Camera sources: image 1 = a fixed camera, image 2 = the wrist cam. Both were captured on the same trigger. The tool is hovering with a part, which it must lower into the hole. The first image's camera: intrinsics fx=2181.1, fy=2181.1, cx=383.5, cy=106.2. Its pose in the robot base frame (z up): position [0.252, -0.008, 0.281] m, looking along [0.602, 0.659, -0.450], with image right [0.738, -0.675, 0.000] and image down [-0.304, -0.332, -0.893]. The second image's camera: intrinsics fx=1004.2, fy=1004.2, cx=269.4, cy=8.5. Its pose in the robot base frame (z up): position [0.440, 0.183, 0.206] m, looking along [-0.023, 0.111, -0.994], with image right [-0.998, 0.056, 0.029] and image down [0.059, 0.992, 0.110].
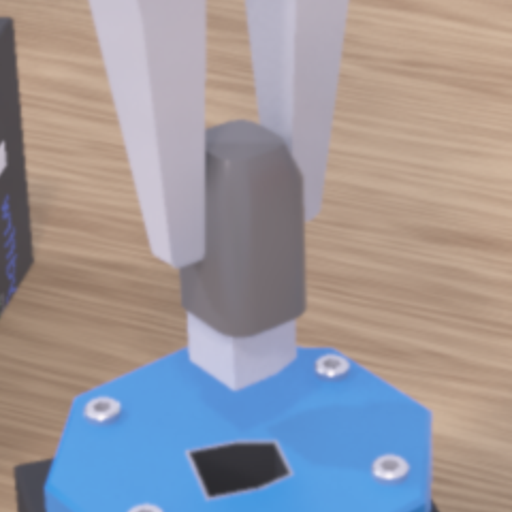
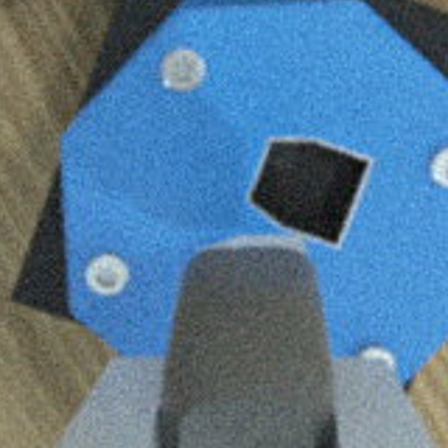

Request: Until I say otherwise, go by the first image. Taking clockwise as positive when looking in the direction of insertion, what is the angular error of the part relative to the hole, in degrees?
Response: -20°
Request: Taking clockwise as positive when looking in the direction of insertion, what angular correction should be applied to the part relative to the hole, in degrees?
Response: 20°
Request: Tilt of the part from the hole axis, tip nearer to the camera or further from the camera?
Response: Nearer
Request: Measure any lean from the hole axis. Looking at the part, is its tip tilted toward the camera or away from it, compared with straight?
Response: toward
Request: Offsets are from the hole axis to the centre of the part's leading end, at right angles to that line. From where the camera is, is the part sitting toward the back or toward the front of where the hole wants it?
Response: back
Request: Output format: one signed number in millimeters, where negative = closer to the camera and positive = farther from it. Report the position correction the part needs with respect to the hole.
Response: -12.3
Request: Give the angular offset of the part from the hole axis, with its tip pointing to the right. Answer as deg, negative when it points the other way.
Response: 0
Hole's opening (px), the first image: (240, 466)
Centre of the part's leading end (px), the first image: (246, 362)
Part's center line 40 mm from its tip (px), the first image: (237, 146)
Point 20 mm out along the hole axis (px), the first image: (236, 364)
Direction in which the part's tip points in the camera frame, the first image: [0.01, 0.91, 0.41]
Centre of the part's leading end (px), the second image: (250, 281)
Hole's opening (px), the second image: (307, 186)
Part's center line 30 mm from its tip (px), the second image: (248, 402)
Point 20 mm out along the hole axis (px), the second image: (317, 233)
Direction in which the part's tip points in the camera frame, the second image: [-0.01, -0.15, 0.99]
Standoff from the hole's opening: 12.3 mm
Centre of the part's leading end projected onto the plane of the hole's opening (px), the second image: (249, 249)
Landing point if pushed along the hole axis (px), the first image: (248, 422)
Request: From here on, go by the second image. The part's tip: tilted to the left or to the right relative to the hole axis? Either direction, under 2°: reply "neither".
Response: neither
